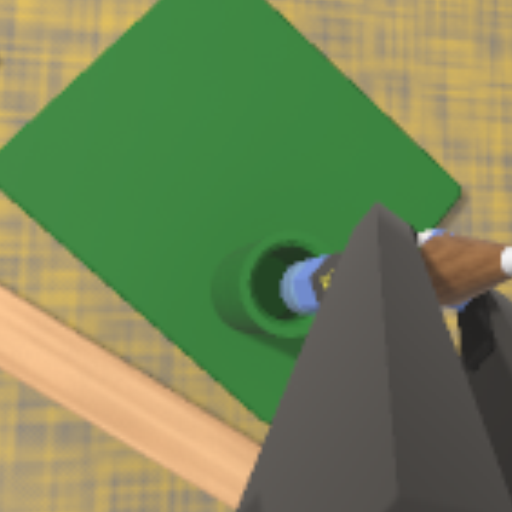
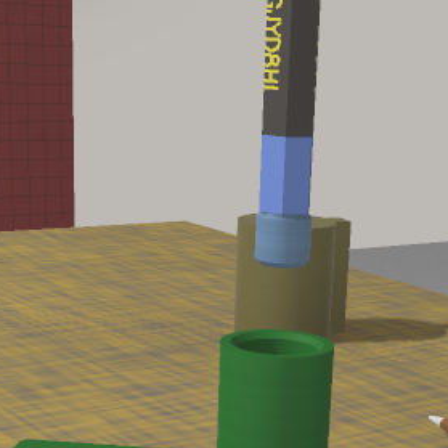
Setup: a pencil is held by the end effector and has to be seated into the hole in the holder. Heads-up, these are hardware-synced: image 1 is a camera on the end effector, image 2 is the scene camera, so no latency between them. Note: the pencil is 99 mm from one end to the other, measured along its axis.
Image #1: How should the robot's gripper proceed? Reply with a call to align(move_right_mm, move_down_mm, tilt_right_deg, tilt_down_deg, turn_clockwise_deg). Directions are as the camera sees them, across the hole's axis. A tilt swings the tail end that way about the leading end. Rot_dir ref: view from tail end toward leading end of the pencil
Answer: align(0.8, -1.4, 0, 0, 0)

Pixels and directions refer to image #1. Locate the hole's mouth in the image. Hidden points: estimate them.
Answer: [292, 283]

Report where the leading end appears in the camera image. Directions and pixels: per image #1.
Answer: [305, 287]

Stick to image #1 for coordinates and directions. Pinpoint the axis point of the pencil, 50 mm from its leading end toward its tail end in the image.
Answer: [385, 277]

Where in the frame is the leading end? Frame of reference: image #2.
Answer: [281, 263]

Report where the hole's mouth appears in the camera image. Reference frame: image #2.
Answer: [277, 342]

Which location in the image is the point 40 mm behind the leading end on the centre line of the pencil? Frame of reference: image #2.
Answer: [292, 39]

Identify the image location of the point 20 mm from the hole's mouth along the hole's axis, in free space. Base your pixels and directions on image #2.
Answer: [281, 239]

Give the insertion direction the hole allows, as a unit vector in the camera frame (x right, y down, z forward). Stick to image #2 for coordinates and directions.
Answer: [-0.05, 0.94, 0.33]

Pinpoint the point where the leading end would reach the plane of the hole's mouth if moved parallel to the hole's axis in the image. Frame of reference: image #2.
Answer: [278, 344]

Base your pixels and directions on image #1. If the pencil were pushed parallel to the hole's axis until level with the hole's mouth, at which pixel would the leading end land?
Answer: [288, 290]
